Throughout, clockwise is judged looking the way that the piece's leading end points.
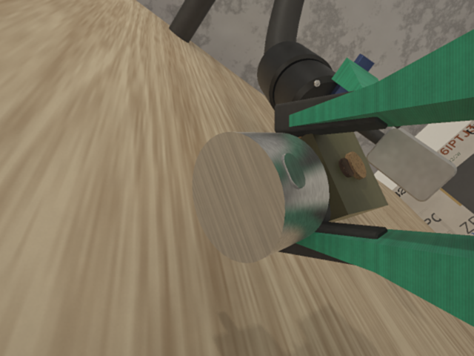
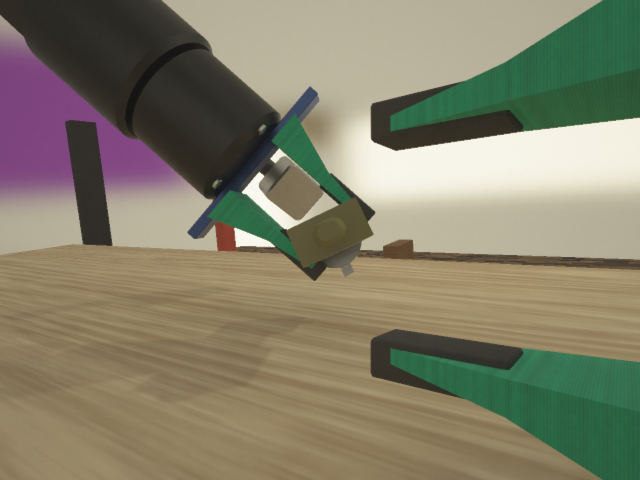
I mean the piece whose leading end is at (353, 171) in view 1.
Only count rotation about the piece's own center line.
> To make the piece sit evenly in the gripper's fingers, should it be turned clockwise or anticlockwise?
clockwise
